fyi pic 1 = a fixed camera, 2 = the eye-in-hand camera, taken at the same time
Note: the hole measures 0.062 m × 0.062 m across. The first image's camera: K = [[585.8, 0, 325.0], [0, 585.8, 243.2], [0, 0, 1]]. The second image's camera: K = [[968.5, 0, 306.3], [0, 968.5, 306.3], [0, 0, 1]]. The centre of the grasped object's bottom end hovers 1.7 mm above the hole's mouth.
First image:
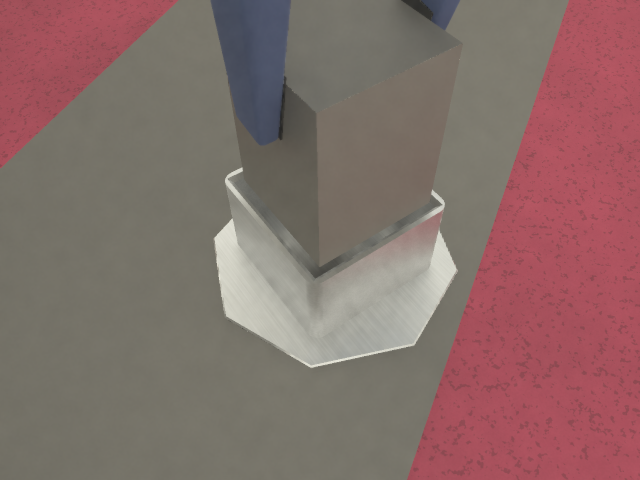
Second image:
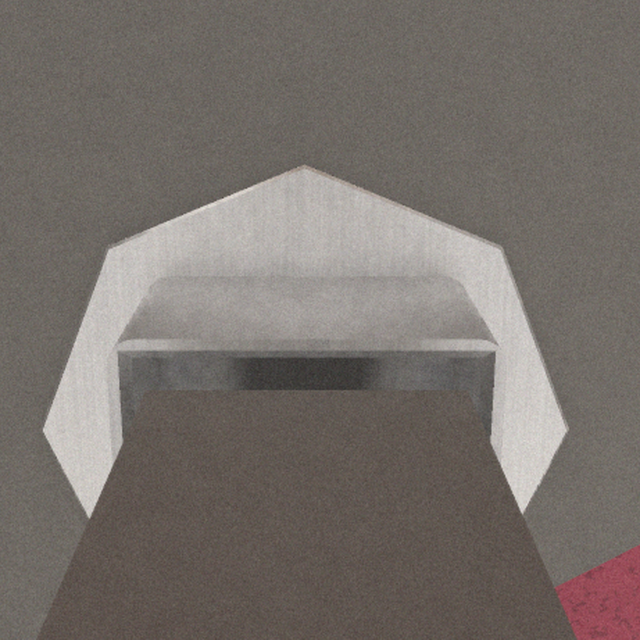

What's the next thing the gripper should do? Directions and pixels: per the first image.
It's lined up and straight, so push it straight in.
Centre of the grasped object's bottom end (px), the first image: (335, 191)
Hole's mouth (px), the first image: (333, 191)
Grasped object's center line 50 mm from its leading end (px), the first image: (336, 96)
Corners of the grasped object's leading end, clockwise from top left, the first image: (244, 180), (348, 128), (429, 202), (319, 267)
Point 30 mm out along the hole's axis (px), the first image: (333, 139)
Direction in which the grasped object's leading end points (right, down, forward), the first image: [0.00, 0.60, 0.80]
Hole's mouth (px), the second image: (306, 520)
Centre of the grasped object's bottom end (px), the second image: (306, 533)
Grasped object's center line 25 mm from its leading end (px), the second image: (306, 613)
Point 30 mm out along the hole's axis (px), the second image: (306, 616)
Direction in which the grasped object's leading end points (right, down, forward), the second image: [0.00, -0.28, 0.96]
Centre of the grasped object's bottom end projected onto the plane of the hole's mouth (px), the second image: (306, 528)
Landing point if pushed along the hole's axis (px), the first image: (335, 193)
